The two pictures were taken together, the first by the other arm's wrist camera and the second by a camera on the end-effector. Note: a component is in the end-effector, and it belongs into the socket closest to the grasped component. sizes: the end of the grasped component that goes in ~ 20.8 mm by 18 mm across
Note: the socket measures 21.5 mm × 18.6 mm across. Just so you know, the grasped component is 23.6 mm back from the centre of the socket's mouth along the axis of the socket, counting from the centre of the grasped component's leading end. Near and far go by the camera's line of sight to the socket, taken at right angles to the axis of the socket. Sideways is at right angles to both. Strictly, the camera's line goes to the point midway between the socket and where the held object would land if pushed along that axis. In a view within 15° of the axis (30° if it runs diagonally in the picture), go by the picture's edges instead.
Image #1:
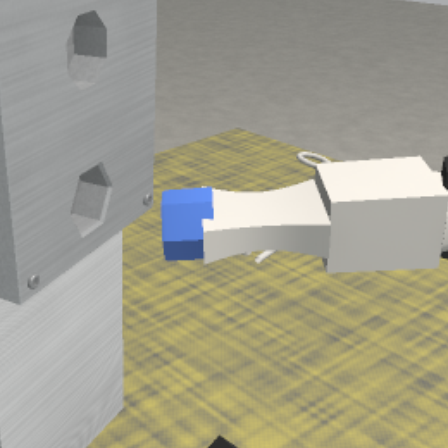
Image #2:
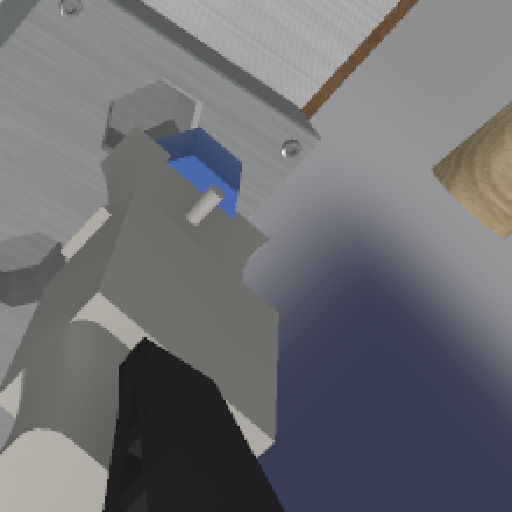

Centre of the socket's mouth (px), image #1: [92, 200]
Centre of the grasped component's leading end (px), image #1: [163, 225]
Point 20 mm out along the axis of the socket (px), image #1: [149, 213]
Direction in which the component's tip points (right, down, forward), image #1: [-0.98, 0.03, 0.19]
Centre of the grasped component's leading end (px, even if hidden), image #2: [190, 175]
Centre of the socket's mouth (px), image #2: [152, 126]
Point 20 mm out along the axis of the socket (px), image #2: [180, 183]
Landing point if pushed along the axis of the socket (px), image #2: [156, 107]
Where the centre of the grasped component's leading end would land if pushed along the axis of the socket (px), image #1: [96, 209]
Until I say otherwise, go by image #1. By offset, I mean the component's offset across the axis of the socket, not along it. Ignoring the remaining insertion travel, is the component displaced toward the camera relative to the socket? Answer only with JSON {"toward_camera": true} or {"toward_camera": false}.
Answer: {"toward_camera": false}
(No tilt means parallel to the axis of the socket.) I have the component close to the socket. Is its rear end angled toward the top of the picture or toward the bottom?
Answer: Top
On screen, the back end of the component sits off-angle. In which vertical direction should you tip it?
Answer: Down
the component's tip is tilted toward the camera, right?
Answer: yes
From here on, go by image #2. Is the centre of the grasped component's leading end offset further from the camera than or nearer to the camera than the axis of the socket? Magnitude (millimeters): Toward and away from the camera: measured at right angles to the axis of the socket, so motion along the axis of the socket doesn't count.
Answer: Nearer, 3.8 mm
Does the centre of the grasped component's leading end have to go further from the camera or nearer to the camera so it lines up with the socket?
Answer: Further
